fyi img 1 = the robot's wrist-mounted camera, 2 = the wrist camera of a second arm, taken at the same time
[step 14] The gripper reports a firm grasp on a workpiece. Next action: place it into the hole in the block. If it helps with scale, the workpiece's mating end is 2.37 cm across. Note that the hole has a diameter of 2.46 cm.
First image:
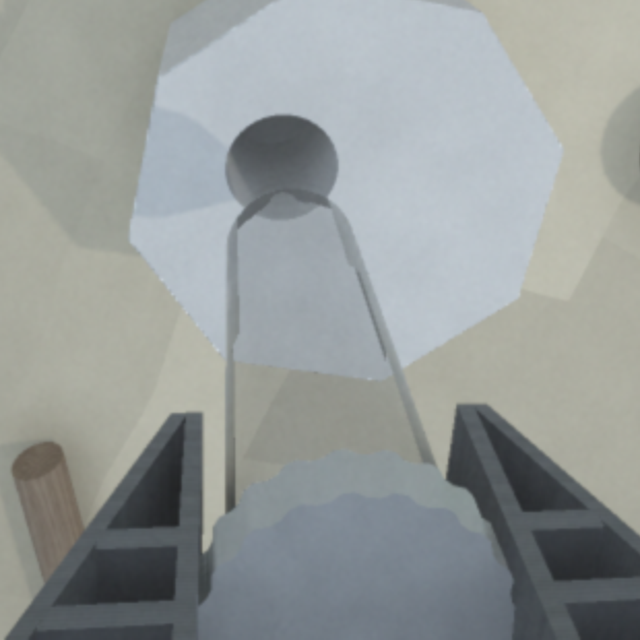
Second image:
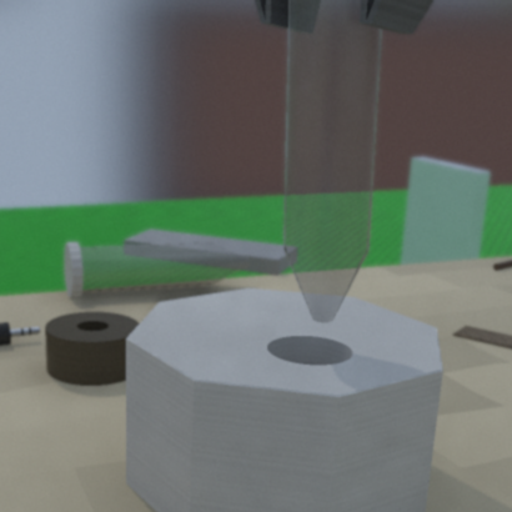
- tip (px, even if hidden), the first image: (283, 205)
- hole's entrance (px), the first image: (282, 168)
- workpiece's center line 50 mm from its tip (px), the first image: (305, 332)
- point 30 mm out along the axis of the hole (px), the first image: (293, 233)
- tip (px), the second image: (323, 318)
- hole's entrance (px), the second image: (309, 349)
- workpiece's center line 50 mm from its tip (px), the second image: (330, 145)
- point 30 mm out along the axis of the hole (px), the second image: (317, 248)
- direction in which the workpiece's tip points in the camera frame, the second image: [0.03, 0.93, 0.36]
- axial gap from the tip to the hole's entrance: 8 mm
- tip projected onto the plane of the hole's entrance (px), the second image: (320, 346)
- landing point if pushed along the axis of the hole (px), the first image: (280, 188)
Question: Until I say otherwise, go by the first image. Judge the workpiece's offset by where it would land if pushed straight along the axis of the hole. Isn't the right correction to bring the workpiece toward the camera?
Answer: Yes
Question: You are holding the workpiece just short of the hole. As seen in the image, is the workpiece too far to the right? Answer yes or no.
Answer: No
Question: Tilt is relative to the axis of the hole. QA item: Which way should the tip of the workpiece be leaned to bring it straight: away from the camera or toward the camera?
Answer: The tip should be leaned 4° toward the camera.
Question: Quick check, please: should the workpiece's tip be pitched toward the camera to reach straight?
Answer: Yes
